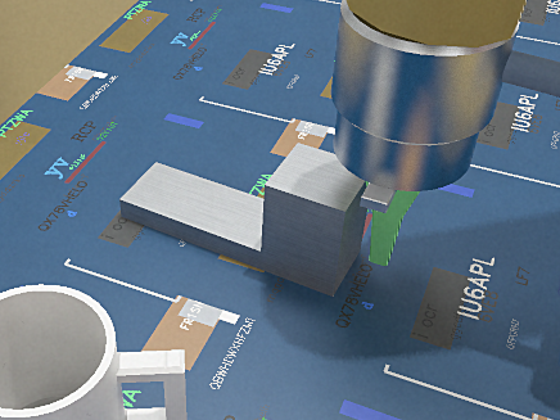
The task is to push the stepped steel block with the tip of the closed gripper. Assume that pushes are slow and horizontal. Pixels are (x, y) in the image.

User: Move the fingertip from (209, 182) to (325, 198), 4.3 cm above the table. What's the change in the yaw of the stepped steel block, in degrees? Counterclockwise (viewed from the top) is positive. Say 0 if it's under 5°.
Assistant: 0

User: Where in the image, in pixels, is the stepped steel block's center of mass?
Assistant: (277, 217)
